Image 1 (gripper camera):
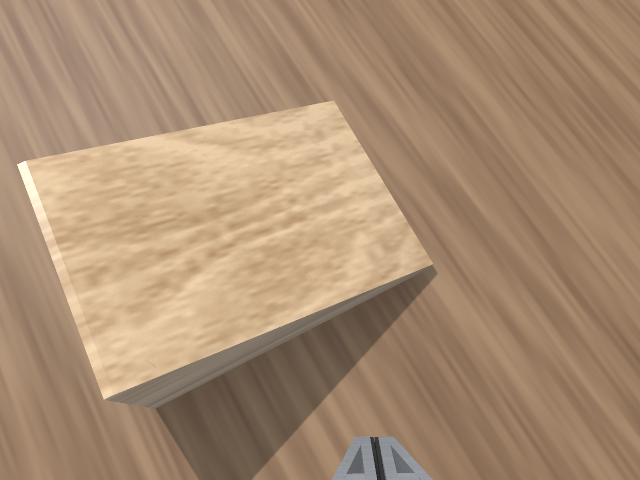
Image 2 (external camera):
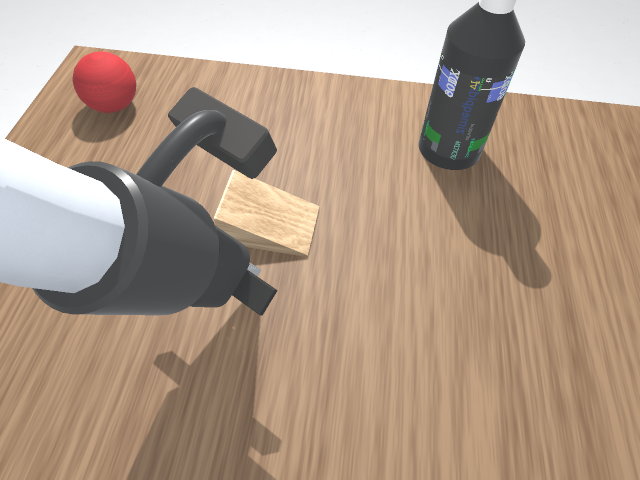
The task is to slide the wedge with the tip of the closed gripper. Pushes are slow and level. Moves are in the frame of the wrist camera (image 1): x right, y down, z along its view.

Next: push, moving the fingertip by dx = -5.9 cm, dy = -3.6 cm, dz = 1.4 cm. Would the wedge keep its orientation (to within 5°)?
No

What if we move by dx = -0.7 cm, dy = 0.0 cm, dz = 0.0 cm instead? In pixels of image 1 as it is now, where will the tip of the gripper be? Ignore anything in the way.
(344, 454)

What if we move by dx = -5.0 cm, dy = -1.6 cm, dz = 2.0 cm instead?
(169, 361)

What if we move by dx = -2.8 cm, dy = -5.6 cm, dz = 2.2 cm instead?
(256, 206)
